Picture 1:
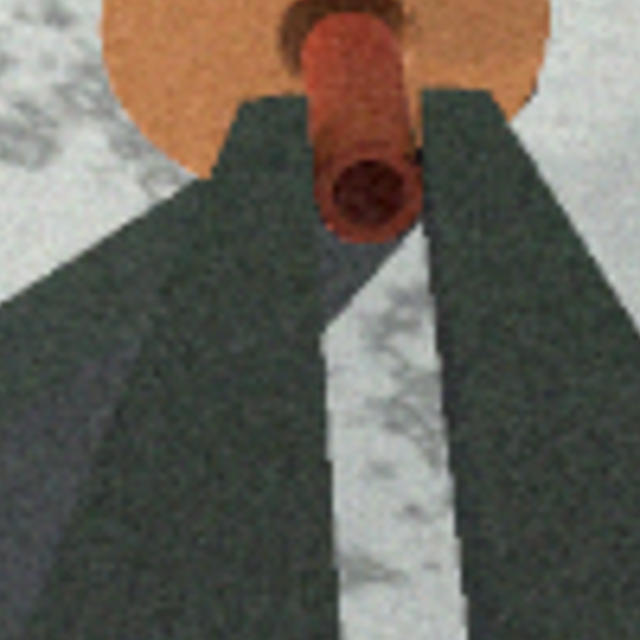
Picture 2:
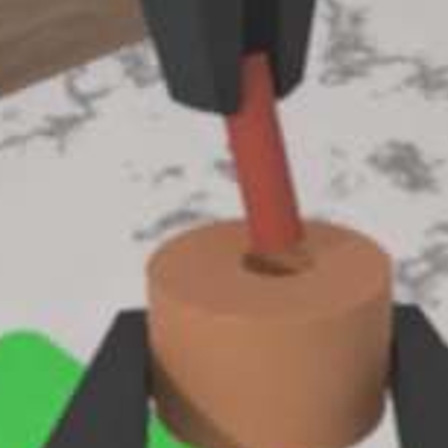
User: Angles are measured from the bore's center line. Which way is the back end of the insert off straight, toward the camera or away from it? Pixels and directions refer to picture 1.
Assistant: Toward the camera, by 17.5°.
